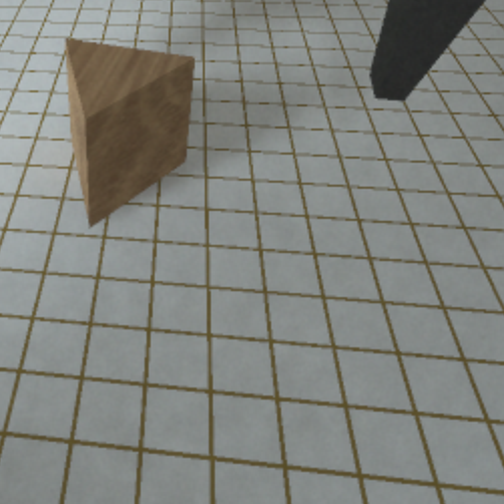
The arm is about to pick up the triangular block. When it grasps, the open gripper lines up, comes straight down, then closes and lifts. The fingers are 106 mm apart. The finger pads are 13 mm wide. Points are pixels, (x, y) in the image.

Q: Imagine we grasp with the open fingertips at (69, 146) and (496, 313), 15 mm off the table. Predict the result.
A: A finger hits the triangular block on the way in.
